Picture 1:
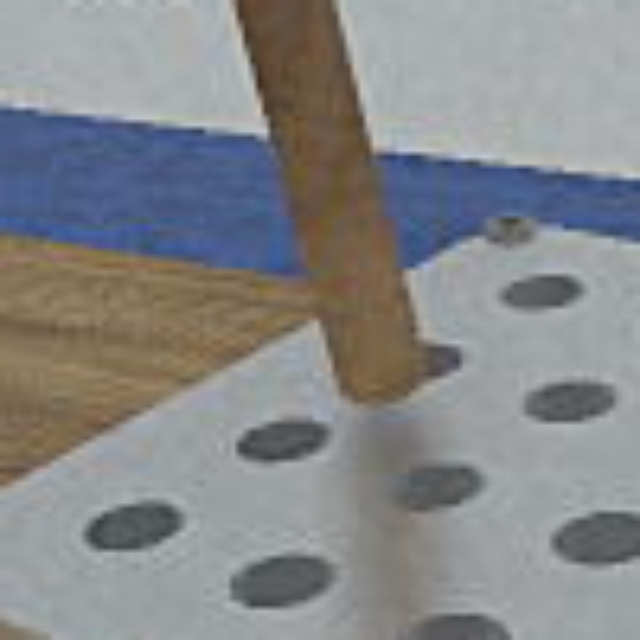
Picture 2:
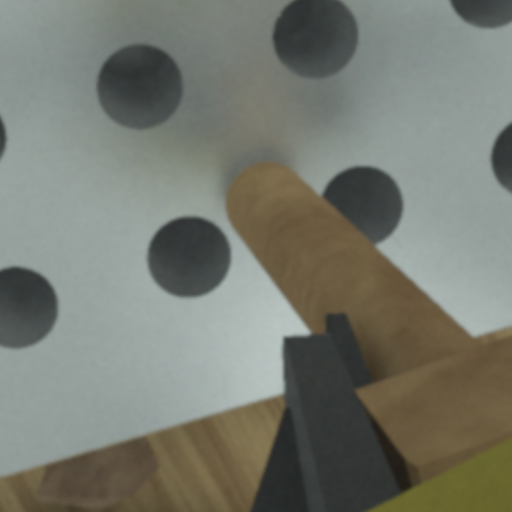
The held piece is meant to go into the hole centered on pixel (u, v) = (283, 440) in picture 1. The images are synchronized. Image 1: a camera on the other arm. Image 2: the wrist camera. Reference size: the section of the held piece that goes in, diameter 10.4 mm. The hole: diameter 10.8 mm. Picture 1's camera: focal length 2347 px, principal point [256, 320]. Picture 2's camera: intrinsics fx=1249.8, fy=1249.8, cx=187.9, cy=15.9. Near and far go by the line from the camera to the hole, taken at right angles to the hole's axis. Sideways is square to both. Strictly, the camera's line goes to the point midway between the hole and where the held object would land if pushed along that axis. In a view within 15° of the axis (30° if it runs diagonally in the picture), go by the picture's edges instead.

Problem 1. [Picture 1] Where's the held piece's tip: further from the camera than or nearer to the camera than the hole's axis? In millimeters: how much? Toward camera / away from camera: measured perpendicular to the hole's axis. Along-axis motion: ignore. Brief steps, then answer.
Picture 1: tip at [385, 388], hole at [283, 440]
Picture 2: tip at [264, 200], hole at [361, 206]
Let g be the gap along the axis, d the offset away from picture 1's camera, and s the offset to the right in picture 1
s ≈ 12.3 mm
In picture 1 it looks 3.9 mm out along the axis: 0.9 g + 0.43 d - 0.01 s = 3.9
In picture 2 it looks -9.3 mm across the axis (right is positive): -0.89 d - 0.46 s = -9.3
Solving: g = 2.5 mm, d = 4.1 mm
Answer: further, 4.1 mm
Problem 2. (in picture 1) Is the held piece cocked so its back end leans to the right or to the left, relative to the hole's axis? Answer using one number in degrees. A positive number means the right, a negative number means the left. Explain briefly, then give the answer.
Tip at [385, 388]
30 mm back along its center line: [323, 149]
If it were straight, that would be at [347, 139]
The difference has a component of 26.3 px to the left
At about 9.25 px/mm, that's 26.3 / 9.25 = 2.8 mm
Its back end leans asin(2.8 / 30) = 5° that way, so its tip points to the right
Answer: -5
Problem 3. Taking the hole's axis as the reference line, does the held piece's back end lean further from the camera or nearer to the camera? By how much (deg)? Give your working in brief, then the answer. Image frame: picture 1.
Tip at [385, 388]
30 mm back along its center line: [323, 149]
If it were straight, that would be at [347, 139]
The difference has a component of 4.7 px nearer to the camera
At about 2.93 px/mm, that's 4.7 / 2.93 = 1.6 mm
Its back end leans asin(1.6 / 30) = 3° that way, so its tip points further from the camera
Answer: nearer, 3 degrees
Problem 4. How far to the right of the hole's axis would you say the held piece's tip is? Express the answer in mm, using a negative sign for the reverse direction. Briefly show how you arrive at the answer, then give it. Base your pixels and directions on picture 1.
Tip at [385, 388], hole at [283, 440]
Gap along the axis ≈ 2.5 mm
Pushed straight in, it lands at [388, 408]
Its miss has a component of 108.6 px to the right
Scale that way ≈ 8.85 px/mm
Offset = 108.6 / 8.85 = 12.3 mm
Answer: 12.3
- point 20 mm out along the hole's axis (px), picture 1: [255, 276]
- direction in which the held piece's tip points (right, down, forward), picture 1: [0.25, 0.87, 0.42]
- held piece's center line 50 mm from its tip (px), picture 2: [399, 351]
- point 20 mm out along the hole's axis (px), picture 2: [397, 255]
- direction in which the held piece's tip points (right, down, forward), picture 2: [-0.17, -0.11, 0.98]
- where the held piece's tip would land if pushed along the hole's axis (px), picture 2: [261, 195]
